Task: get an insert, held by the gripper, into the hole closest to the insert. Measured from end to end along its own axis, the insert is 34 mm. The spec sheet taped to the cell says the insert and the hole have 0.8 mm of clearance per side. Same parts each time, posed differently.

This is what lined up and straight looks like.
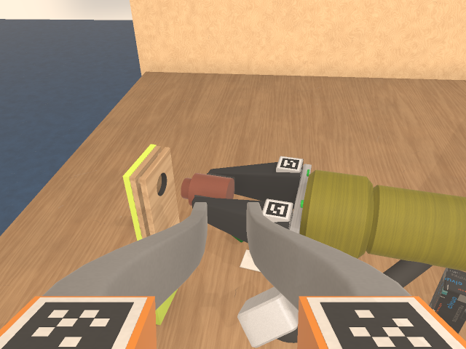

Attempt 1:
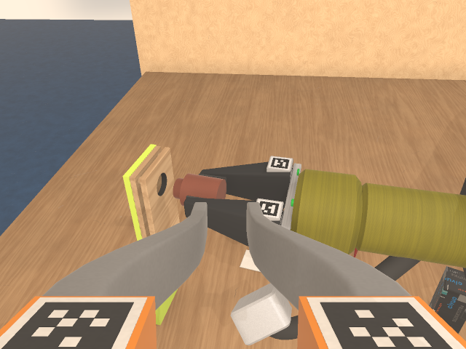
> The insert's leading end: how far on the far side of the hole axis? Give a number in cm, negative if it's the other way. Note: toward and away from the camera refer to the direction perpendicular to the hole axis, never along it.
0.17
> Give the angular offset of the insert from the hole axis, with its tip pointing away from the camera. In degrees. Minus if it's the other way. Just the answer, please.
1
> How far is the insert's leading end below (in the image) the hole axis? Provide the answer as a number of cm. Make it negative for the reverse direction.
0.09
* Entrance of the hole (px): (161, 184)
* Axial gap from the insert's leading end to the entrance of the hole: 1.15 cm

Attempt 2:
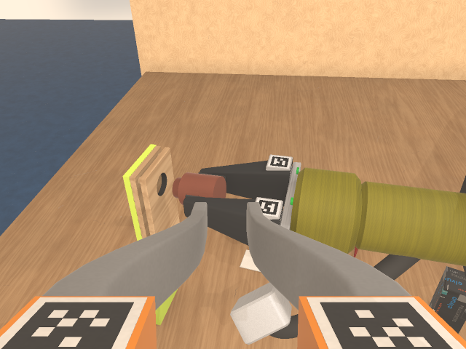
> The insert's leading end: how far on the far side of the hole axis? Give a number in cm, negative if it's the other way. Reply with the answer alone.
0.27
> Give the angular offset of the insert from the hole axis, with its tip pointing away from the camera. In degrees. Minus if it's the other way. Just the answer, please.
8
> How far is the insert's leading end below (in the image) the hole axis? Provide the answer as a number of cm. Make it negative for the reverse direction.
0.06
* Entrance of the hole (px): (161, 184)
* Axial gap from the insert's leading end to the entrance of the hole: 1.12 cm

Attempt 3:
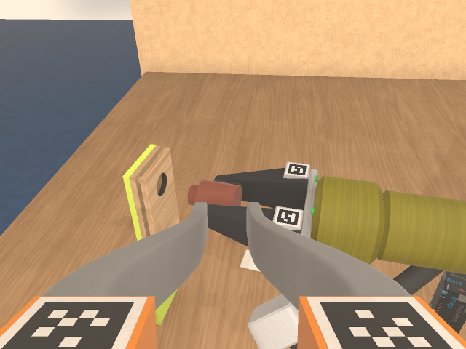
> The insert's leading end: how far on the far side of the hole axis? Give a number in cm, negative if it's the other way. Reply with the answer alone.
-0.13
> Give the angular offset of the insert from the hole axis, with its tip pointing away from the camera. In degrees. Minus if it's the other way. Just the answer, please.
1
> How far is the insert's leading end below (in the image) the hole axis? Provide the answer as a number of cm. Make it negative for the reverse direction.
0.38
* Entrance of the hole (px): (161, 184)
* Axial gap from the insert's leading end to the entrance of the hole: 2.43 cm

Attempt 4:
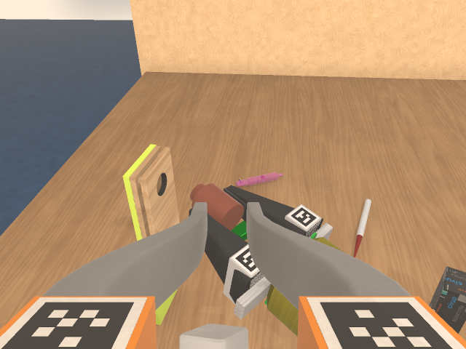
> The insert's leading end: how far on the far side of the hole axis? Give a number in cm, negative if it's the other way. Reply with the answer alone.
-0.12
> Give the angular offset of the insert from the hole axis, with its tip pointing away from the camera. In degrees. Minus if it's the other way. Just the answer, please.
17
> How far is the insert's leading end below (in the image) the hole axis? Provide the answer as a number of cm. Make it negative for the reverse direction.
0.16
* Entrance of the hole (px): (161, 184)
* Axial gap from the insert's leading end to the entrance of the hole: 2.86 cm

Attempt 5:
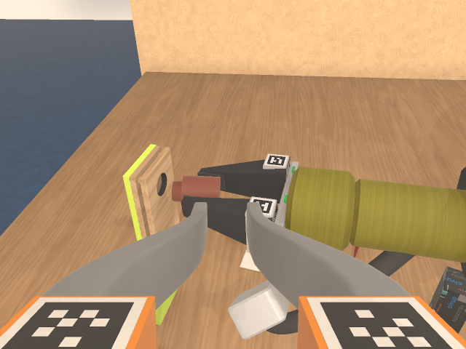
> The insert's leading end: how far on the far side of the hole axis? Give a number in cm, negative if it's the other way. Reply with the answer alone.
0.37
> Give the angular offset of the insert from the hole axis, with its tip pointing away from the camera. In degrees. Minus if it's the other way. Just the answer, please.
-12
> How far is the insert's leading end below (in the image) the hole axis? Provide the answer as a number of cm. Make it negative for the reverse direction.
0.36
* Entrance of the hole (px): (161, 184)
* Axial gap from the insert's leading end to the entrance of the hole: 0.83 cm

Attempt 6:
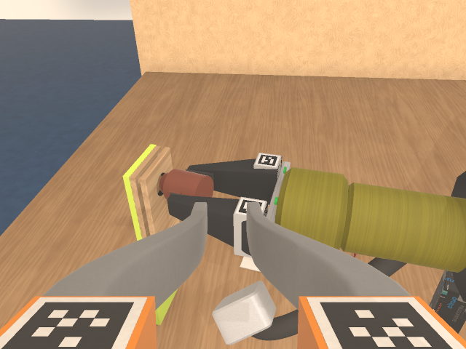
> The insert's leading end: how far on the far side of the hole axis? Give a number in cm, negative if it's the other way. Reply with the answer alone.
-0.07
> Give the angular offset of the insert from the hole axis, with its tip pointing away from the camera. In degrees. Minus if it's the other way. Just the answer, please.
13
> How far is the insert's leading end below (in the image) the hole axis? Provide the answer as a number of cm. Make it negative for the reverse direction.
-0.16
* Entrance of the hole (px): (161, 184)
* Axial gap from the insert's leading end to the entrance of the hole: 0.28 cm
